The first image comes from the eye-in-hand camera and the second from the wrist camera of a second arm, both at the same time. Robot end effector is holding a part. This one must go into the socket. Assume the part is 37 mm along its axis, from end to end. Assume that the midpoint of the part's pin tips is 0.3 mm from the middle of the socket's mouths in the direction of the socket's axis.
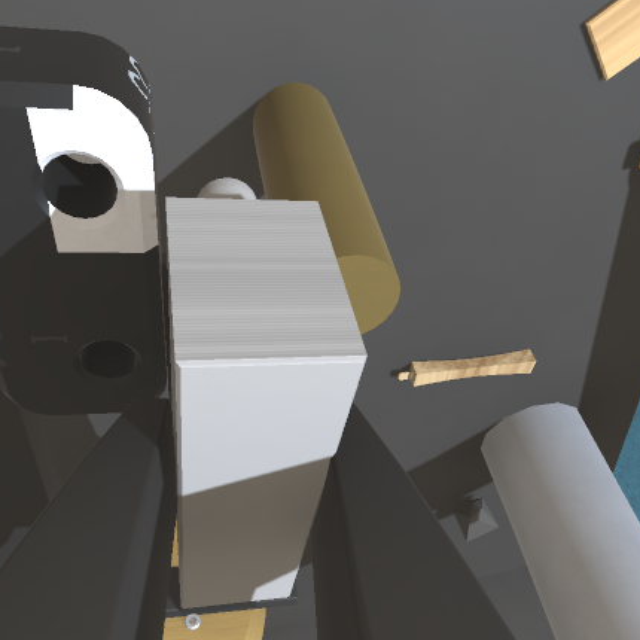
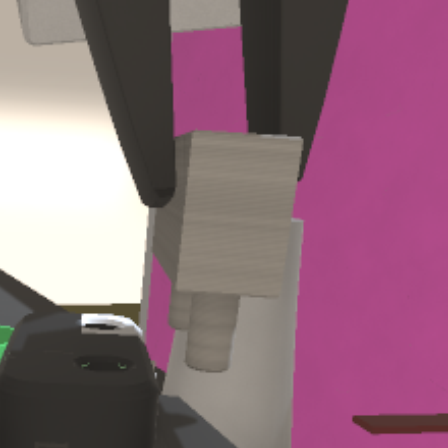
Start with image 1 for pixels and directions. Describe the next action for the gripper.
Move the part 18 mm to the left. Then push it straight in.

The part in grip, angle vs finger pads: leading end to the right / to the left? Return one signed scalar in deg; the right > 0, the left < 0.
-8

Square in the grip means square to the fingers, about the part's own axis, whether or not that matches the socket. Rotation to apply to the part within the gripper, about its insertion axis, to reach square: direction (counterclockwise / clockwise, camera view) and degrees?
counterclockwise, 3°

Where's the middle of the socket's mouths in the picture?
(95, 289)

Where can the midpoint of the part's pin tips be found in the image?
(221, 295)

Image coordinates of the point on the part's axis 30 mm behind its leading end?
(243, 463)

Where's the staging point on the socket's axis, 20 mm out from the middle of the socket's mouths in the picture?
(87, 398)

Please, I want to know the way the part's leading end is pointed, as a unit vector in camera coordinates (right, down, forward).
[-0.16, -0.77, 0.61]

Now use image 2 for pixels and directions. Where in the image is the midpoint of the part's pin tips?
(195, 345)

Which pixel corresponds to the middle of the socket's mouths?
(102, 341)

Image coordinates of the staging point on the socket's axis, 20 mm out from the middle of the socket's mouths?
(108, 235)

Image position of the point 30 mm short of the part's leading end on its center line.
(214, 182)

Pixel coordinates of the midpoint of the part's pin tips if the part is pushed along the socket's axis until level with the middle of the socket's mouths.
(195, 346)

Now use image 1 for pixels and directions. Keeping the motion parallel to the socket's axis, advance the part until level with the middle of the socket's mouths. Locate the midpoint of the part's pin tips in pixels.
(221, 294)

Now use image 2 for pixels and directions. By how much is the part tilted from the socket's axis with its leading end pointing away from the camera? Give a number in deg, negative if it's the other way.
0
